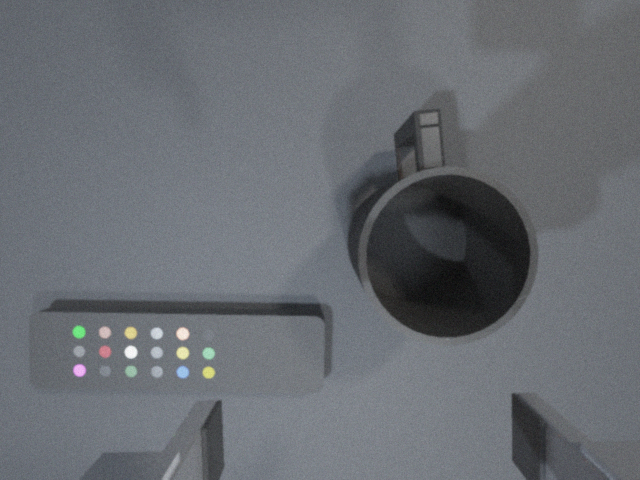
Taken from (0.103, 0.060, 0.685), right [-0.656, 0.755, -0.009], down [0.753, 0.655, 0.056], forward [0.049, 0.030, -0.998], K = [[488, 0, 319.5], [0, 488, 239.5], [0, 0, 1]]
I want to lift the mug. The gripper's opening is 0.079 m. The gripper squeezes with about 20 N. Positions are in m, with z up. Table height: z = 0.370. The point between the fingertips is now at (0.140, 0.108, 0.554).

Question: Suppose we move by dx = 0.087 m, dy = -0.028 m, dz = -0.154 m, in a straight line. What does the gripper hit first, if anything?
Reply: Nothing

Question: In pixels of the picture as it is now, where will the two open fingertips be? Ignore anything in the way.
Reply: (147, 394) and (279, 391)

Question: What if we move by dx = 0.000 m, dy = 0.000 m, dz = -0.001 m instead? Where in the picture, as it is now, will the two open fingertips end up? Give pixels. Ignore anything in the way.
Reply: (223, 432) and (510, 425)

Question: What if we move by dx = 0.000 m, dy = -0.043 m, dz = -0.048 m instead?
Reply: (161, 300) and (375, 294)

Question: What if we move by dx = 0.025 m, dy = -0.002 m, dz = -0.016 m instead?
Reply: (177, 464) and (433, 459)

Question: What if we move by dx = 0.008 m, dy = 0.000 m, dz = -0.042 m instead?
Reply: (232, 398) and (451, 393)
